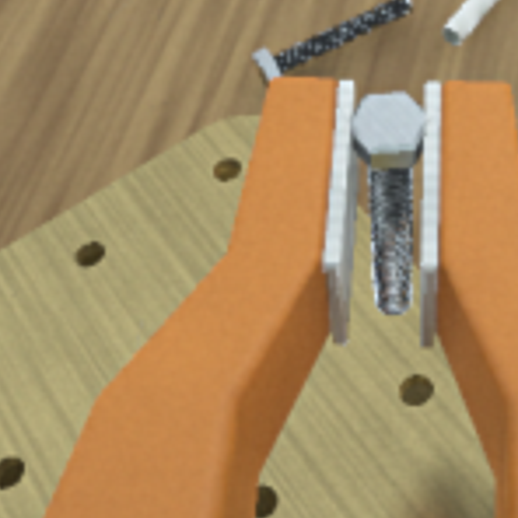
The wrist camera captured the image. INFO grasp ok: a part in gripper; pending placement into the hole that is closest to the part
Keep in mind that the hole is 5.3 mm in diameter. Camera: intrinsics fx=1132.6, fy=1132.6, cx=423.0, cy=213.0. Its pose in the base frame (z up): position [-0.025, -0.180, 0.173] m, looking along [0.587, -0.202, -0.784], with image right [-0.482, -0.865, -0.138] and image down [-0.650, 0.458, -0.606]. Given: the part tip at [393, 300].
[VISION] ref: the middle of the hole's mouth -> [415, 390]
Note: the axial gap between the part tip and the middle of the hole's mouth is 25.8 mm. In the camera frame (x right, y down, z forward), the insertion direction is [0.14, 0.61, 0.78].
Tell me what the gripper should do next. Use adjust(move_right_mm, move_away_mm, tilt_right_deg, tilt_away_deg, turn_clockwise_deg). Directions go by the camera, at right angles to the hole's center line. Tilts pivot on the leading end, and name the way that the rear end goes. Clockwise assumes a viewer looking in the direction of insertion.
adjust(-0.5, 1.2, -8, 5, 0)

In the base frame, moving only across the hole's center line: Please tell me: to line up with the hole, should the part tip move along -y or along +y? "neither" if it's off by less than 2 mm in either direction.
neither

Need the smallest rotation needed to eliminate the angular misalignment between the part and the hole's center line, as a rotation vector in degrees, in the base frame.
[-6, 7, 0]
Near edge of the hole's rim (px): [420, 405]
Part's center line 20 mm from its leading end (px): [391, 211]
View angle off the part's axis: 30.6°
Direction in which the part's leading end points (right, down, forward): [-0.01, 0.57, 0.82]
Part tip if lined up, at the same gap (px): [387, 294]
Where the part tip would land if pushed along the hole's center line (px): [421, 396]
